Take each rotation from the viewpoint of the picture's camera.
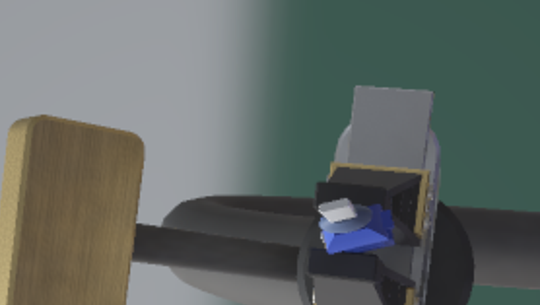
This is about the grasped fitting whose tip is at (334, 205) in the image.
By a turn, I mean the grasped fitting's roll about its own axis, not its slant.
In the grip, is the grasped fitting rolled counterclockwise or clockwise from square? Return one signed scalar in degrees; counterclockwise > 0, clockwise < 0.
19
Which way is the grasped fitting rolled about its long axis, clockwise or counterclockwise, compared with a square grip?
Counterclockwise
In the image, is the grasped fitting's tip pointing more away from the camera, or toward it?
Toward
